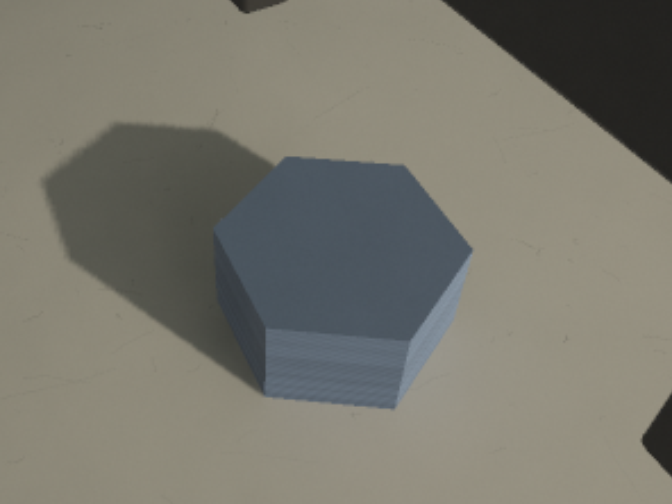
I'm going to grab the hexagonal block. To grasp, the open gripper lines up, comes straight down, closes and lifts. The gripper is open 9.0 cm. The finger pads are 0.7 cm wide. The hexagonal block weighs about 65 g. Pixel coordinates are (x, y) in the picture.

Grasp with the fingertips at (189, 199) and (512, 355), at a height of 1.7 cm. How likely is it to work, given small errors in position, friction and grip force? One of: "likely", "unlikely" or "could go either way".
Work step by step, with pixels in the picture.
Way in: clear.
The fingers overlap it by 1.1 cm from their tips.
Width at the pads: 5.4 cm
Once gripped, the pads press on it head-on.
Weight: about 65 g
Center of mass: (337, 276), 0.1 cm horizontally from the middle of where it's gripped
The pads can hold that.
Answer: likely
